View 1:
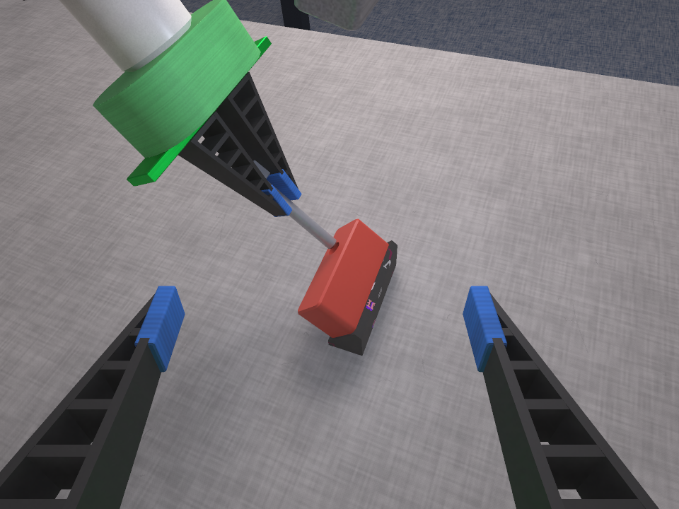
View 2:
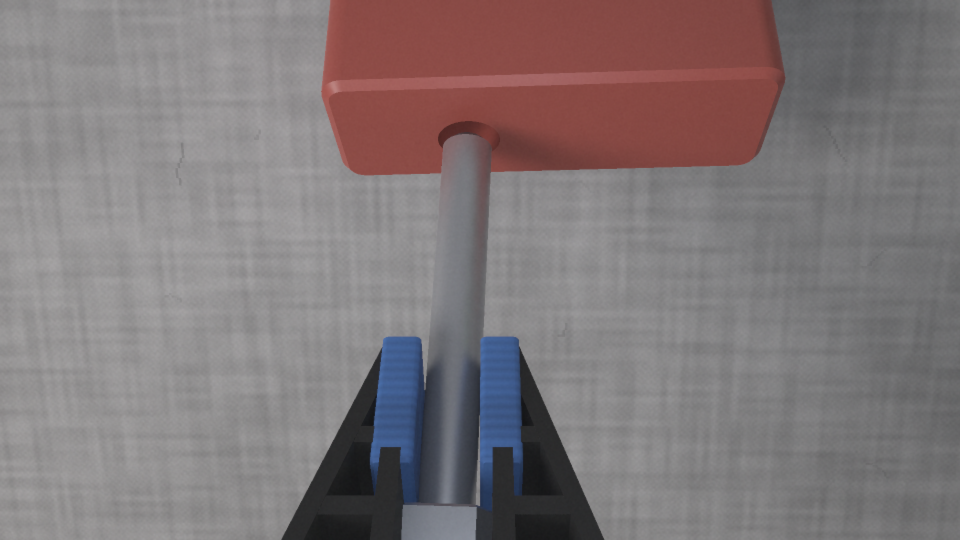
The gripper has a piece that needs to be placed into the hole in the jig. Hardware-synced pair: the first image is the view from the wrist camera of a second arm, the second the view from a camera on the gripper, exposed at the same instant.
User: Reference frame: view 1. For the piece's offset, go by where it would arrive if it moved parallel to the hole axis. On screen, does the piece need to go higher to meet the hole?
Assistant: No
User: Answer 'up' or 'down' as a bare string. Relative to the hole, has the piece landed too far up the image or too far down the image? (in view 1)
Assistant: up
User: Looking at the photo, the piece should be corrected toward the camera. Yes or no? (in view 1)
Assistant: No
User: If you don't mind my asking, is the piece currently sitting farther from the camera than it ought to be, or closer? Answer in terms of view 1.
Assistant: closer
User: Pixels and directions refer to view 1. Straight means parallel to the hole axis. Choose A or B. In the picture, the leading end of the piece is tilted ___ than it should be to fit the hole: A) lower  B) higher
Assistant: A
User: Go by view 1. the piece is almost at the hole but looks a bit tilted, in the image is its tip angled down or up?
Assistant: its tip is angled down.
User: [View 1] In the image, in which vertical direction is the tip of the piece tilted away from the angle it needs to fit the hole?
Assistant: Down
